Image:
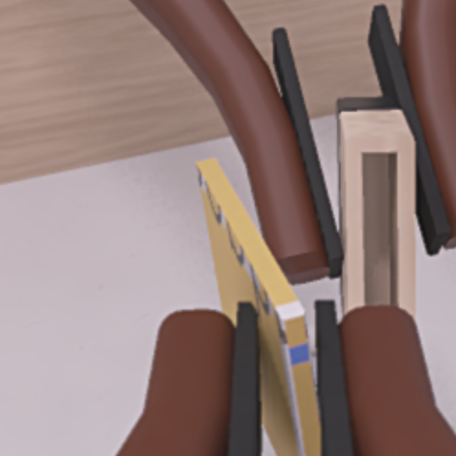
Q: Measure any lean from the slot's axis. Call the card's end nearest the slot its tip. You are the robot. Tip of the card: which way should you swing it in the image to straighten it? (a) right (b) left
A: a
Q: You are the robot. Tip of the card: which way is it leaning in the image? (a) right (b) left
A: b
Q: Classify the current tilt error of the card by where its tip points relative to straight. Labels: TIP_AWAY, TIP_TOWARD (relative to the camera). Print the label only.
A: TIP_TOWARD
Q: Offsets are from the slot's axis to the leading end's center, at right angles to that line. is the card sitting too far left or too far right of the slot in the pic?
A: too far left
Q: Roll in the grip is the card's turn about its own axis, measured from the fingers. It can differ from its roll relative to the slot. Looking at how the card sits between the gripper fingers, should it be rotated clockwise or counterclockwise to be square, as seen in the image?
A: Clockwise
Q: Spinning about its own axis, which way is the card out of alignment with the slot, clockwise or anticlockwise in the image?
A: It's out anticlockwise.
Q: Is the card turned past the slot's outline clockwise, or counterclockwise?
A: counterclockwise
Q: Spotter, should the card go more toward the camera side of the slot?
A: No
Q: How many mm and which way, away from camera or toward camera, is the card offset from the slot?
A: 8 mm toward the camera.
